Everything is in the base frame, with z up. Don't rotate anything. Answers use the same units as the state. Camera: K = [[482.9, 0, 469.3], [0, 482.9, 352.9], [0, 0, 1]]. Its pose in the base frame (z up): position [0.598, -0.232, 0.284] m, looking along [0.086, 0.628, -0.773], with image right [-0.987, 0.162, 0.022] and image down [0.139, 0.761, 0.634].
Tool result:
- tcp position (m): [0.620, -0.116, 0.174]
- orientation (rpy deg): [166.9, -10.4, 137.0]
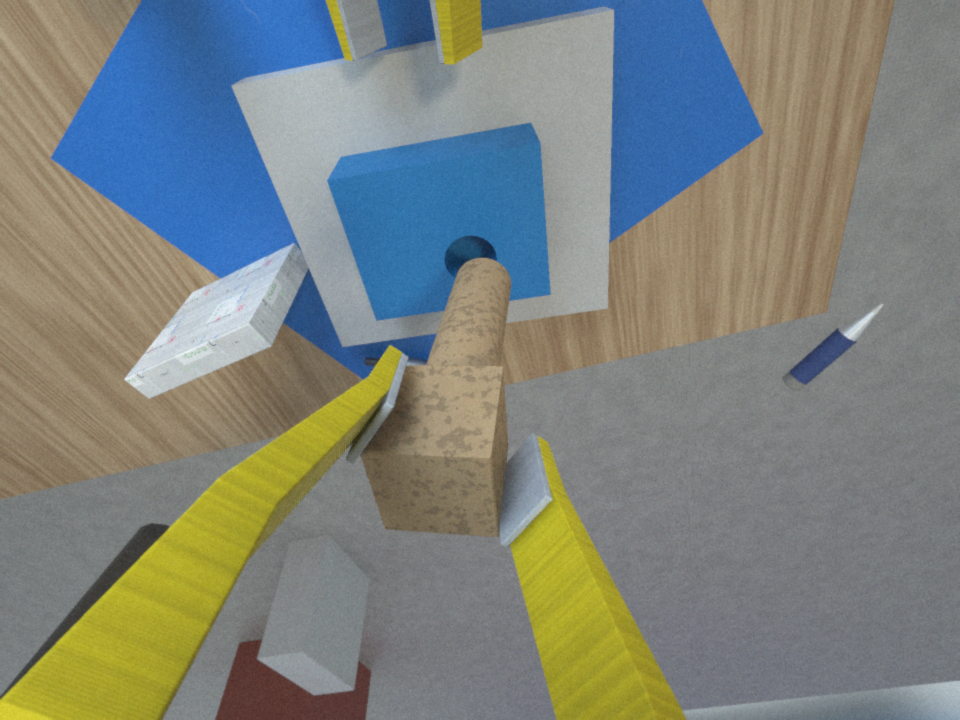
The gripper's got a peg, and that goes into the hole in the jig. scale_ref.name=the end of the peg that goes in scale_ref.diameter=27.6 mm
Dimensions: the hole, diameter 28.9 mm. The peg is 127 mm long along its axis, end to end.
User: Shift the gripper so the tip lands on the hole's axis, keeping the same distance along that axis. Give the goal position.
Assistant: [0.626, -0.113, 0.174]
